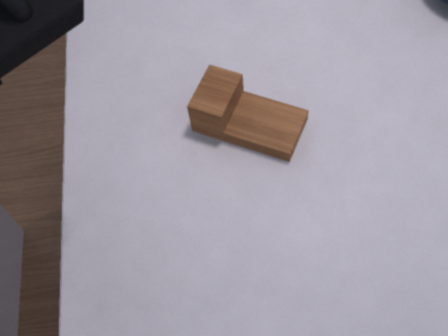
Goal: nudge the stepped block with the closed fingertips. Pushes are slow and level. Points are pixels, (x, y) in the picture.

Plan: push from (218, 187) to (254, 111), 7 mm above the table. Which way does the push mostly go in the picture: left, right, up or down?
up

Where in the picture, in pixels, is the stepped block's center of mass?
(237, 112)

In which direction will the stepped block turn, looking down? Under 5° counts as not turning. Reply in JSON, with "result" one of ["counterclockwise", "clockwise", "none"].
{"result": "counterclockwise"}
